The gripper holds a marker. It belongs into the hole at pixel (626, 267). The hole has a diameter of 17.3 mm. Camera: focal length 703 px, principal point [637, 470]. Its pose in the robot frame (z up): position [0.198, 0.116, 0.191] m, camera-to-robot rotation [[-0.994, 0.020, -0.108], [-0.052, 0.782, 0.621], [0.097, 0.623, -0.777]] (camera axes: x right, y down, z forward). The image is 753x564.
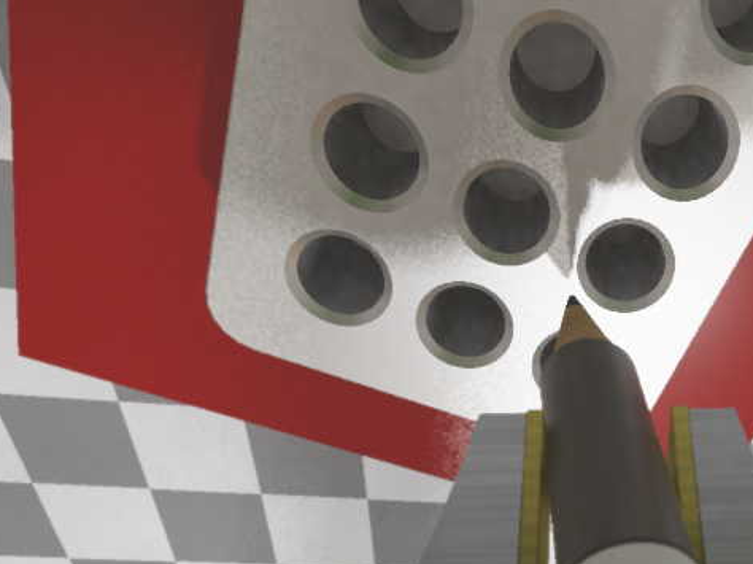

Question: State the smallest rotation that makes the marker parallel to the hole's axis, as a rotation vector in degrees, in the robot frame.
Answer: [-2, 3, 0]
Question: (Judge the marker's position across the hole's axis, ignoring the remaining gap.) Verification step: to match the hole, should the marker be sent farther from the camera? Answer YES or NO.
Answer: NO
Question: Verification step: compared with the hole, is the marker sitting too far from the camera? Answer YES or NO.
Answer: YES
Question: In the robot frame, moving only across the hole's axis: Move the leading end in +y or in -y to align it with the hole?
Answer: -y
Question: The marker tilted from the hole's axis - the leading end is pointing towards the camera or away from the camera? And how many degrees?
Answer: away, 1°
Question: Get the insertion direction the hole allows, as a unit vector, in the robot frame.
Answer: [0.00, 0.00, -1.00]
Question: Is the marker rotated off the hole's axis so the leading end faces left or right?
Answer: left
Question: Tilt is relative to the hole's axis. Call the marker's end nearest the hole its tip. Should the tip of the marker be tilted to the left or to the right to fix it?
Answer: The tip should be tilted to the right.
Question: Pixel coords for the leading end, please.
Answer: [572, 298]
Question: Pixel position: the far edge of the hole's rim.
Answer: [630, 304]
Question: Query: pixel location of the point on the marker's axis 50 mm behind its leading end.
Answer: [598, 431]
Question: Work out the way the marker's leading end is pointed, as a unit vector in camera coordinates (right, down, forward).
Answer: [-0.15, -0.60, 0.79]
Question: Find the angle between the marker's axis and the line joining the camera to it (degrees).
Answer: 24°
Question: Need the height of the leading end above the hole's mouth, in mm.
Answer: 6 mm
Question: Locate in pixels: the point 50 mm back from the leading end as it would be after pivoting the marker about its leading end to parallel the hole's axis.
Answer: [580, 439]
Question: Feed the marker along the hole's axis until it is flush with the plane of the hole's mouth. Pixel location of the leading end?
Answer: [571, 286]
